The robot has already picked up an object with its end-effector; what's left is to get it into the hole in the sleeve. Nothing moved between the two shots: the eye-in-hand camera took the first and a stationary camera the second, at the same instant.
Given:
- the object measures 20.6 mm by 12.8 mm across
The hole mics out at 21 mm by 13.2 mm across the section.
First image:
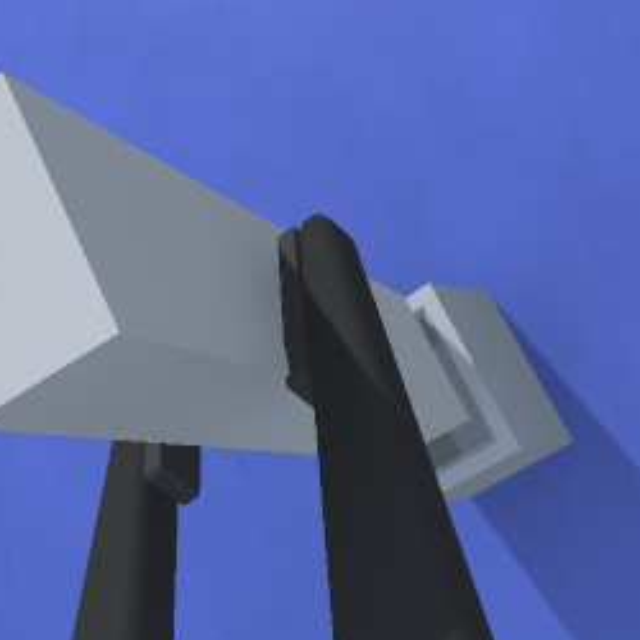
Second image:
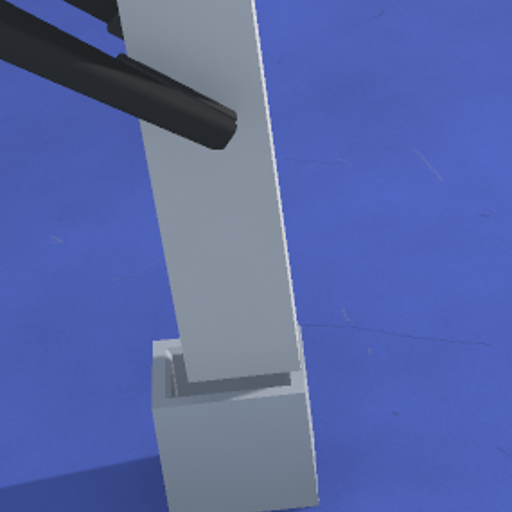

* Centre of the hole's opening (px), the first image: x=418, y=397
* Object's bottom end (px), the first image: x=399, y=378
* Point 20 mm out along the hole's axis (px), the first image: x=361, y=398
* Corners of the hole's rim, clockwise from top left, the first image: x=352, y=358, x=421, y=314, x=488, y=438, x=415, y=480
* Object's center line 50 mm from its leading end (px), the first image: x=284, y=341
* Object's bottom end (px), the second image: x=243, y=350
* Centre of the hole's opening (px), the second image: x=227, y=366
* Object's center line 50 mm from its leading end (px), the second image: x=211, y=150
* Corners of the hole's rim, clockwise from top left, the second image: x=171, y=350, x=282, y=338, x=285, y=382, x=170, y=394
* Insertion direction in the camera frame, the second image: [0.06, 0.81, 0.58]
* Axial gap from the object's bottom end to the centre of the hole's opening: 3 mm
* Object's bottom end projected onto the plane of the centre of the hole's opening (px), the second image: x=245, y=364
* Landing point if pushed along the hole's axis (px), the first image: x=407, y=378
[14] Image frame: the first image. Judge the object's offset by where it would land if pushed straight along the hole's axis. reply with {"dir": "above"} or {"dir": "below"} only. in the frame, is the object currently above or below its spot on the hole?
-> {"dir": "above"}
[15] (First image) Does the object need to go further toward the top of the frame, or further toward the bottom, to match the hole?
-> Further toward the bottom
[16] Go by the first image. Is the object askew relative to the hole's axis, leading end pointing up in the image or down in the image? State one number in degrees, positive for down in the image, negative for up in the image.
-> 4
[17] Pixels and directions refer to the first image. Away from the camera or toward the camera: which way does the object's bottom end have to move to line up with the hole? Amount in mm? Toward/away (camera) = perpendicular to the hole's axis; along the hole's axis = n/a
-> Toward, 2 mm
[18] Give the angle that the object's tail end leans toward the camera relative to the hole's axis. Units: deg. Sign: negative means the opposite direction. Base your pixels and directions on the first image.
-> 8
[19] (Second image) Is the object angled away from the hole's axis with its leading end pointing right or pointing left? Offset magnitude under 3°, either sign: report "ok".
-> ok
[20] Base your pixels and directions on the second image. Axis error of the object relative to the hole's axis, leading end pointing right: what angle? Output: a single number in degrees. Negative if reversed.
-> 1
